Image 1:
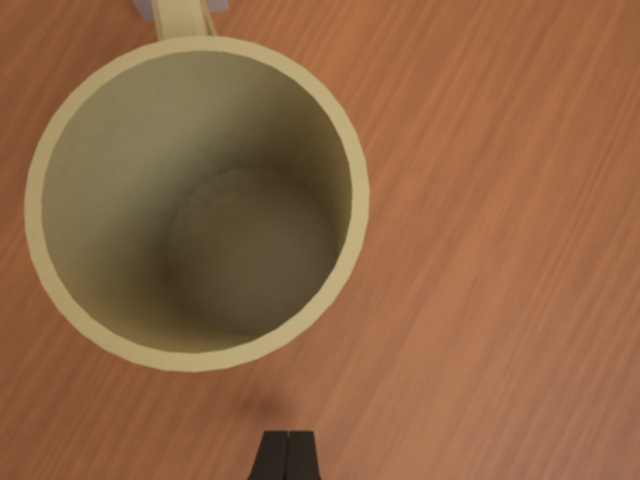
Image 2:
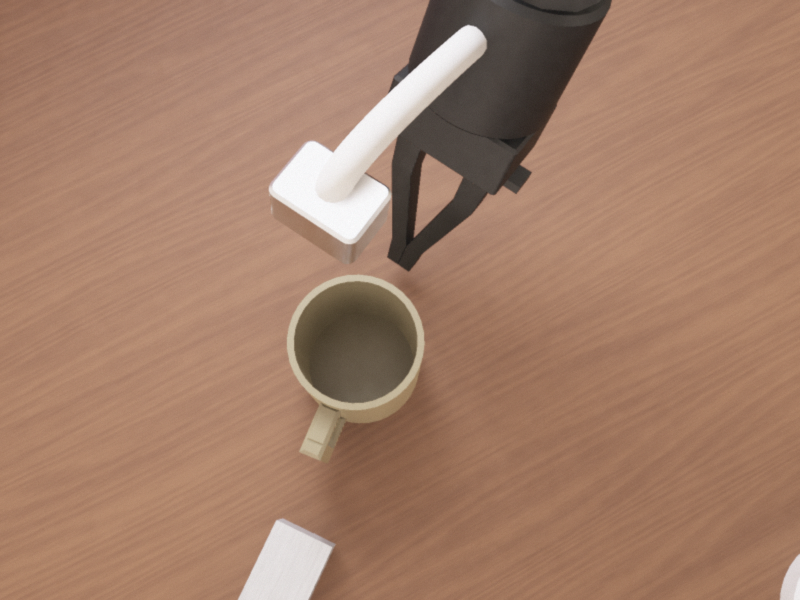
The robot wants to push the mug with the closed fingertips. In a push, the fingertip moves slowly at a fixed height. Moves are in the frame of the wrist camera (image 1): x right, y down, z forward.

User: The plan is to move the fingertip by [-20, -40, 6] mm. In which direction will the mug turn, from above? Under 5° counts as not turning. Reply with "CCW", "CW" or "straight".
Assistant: CW

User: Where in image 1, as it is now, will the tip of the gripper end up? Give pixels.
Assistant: [233, 322]

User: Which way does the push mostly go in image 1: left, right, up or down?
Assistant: up
